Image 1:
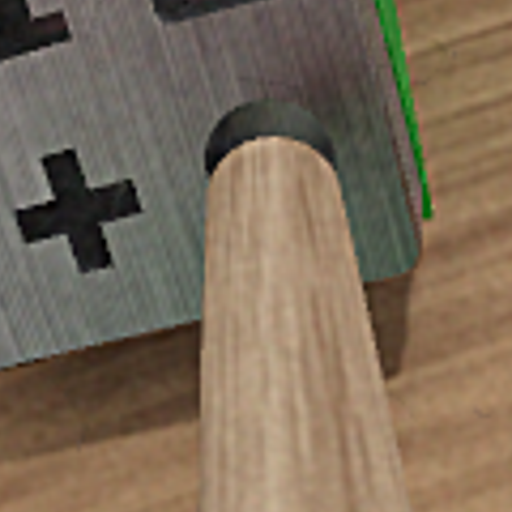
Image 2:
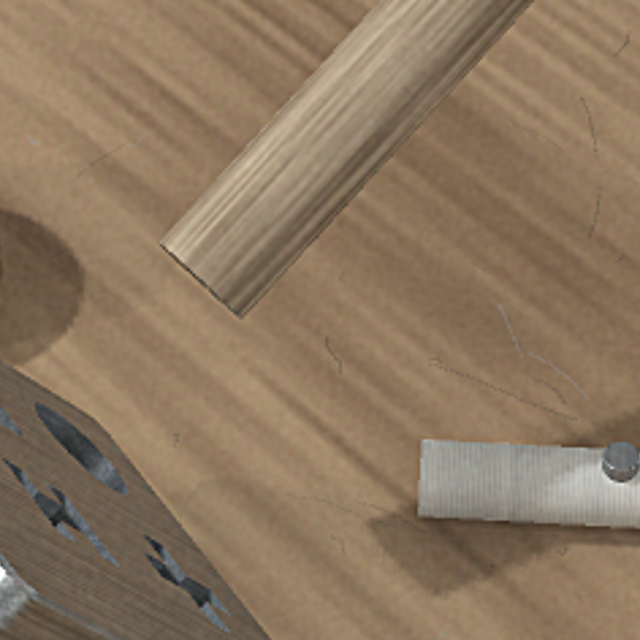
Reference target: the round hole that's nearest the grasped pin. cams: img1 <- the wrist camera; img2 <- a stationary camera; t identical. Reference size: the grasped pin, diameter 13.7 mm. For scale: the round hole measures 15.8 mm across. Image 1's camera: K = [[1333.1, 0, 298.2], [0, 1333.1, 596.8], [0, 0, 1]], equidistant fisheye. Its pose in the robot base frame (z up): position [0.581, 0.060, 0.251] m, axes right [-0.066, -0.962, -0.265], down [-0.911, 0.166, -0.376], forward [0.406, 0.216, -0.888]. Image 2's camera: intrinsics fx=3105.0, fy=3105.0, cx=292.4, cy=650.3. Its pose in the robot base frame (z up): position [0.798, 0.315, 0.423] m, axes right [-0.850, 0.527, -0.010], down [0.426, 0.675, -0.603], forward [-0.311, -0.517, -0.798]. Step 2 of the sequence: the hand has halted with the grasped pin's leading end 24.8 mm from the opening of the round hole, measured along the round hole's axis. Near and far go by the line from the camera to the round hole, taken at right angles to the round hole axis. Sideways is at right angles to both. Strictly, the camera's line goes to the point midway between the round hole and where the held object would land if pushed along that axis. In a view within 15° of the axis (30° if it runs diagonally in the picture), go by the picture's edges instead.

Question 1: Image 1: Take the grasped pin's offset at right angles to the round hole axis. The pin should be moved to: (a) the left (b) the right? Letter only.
a
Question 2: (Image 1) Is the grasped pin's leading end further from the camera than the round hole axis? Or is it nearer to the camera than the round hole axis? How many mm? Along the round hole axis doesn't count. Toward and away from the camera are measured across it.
nearer, 3.5 mm
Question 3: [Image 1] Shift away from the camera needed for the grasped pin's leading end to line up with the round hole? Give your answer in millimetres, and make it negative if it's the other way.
3.5
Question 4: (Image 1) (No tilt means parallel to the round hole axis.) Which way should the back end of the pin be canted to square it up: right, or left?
It should be canted left.
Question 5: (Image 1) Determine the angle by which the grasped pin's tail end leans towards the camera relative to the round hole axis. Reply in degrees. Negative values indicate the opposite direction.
-1
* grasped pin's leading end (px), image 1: (273, 200)
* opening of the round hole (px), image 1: (269, 162)
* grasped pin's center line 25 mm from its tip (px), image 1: (283, 300)
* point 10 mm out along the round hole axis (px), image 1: (260, 184)
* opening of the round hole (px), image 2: (81, 448)
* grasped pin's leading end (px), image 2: (200, 281)
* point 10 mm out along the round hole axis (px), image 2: (138, 391)
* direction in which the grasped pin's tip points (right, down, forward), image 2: [-0.68, 0.73, 0.04]
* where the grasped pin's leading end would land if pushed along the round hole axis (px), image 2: (59, 425)
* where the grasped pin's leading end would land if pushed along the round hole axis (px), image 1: (295, 142)
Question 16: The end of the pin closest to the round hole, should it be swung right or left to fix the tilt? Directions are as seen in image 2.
It should be swung left.
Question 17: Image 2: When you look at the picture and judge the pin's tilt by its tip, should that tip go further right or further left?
The tip should go further left.
